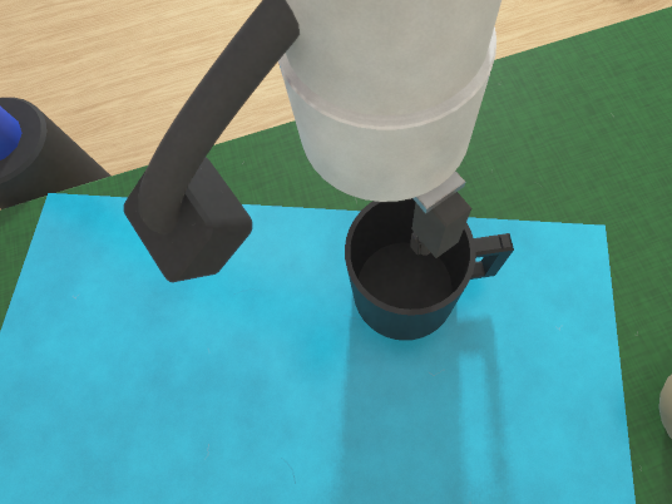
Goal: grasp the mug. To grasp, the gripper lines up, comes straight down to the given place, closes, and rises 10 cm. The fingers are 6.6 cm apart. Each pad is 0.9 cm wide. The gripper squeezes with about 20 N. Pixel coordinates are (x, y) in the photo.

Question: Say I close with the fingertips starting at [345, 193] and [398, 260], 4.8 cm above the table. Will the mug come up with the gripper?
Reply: Yes.
